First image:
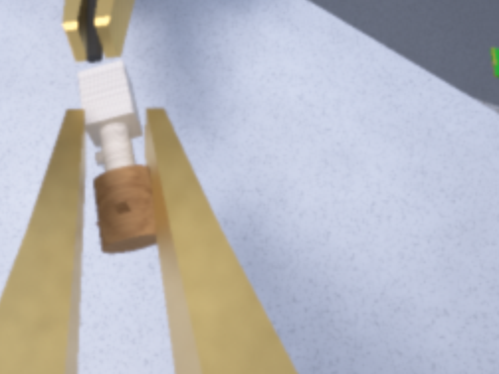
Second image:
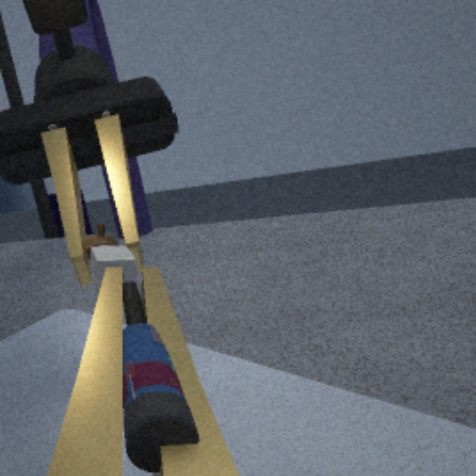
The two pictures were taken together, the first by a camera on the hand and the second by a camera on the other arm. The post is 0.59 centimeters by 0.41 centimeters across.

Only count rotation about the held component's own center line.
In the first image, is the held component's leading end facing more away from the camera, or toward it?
away
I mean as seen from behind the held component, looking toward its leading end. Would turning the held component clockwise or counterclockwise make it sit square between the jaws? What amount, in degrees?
15 degrees clockwise
